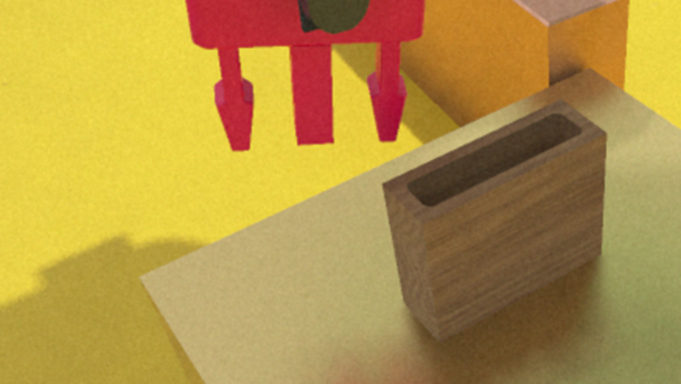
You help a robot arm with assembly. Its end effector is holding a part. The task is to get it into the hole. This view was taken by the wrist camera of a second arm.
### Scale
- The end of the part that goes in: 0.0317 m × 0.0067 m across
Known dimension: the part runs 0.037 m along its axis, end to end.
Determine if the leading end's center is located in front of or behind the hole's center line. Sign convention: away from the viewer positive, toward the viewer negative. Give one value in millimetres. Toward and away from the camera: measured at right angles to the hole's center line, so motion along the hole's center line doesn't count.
+10.8
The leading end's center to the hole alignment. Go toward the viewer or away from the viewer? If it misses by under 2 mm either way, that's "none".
toward
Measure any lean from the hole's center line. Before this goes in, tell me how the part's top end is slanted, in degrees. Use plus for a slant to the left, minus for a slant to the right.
-8.9°
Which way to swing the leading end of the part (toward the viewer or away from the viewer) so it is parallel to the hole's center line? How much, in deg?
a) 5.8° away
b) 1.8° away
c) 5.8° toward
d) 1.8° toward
c
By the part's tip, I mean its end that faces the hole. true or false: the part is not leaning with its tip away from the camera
false
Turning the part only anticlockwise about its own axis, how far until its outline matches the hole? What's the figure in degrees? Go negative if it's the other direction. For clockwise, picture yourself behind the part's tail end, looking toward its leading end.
+22.4
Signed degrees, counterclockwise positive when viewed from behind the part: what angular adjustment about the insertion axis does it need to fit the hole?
+22.4
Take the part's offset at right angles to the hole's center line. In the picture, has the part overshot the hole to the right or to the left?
It has overshot to the left.
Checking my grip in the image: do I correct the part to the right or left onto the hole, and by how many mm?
Right, 30.6 mm
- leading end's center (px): [313, 133]
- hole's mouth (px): [496, 157]
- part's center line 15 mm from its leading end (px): [310, 63]
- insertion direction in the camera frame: [0.07, 0.66, 0.74]
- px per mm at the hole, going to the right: 5.8
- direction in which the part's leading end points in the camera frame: [-0.10, 0.60, 0.79]
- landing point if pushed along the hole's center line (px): [316, 145]
